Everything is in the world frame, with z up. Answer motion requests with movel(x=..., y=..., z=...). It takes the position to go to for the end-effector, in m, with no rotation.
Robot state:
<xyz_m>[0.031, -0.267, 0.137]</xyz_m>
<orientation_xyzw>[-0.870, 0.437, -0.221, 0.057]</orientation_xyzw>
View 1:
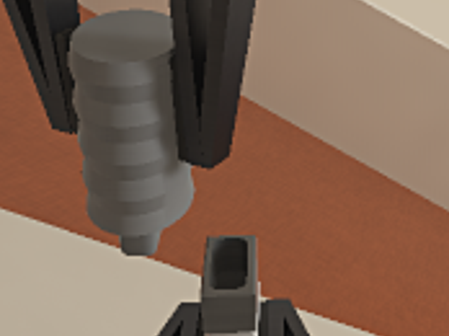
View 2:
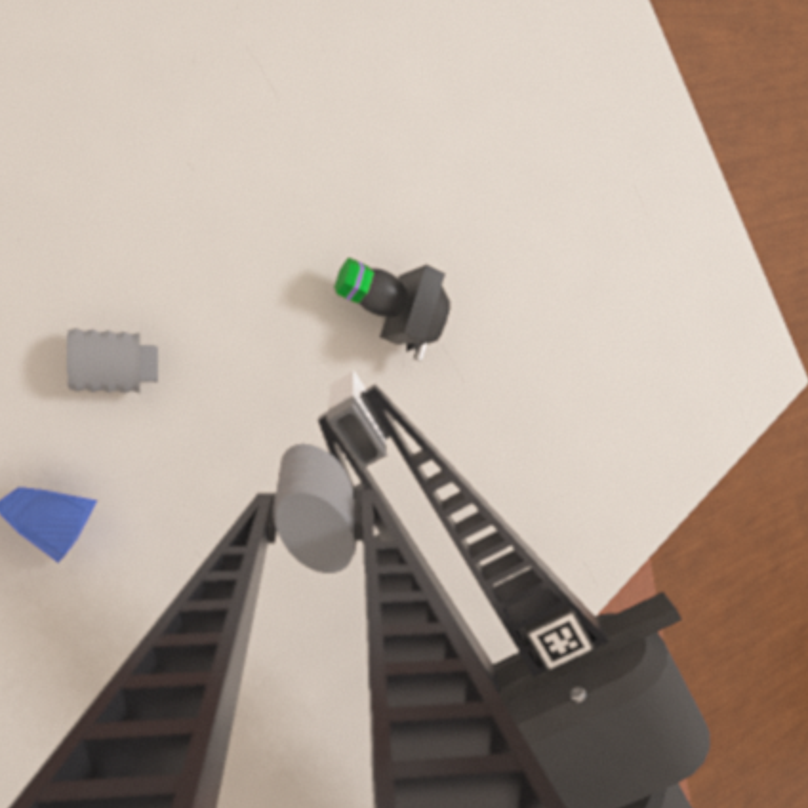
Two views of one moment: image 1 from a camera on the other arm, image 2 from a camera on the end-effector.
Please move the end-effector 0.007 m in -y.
movel(x=0.031, y=-0.274, z=0.137)
